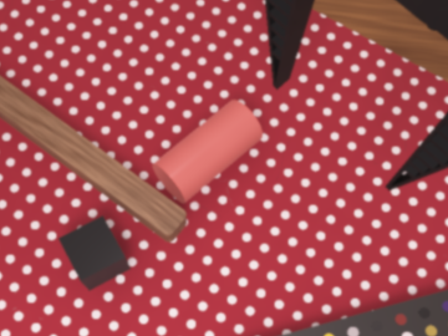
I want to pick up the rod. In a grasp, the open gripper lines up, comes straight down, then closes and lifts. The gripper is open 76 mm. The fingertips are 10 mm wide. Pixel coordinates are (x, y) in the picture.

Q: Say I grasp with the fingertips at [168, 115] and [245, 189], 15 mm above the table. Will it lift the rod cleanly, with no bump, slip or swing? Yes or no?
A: Yes
